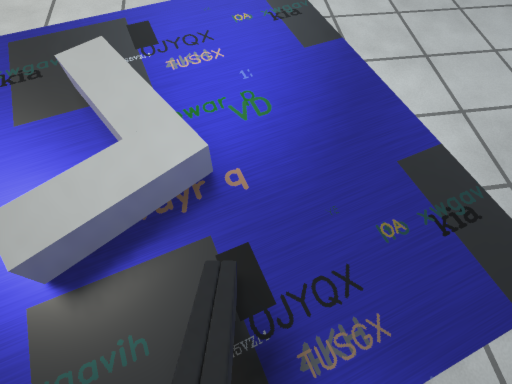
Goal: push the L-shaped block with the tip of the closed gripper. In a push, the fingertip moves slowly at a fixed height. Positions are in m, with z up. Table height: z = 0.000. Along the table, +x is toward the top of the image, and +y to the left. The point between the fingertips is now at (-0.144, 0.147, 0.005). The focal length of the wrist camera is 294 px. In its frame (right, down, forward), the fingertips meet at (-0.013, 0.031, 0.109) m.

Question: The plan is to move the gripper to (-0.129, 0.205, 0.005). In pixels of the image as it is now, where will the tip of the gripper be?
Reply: (75, 235)

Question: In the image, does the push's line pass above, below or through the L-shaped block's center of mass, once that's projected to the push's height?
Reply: Below it

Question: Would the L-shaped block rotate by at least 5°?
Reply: Yes.
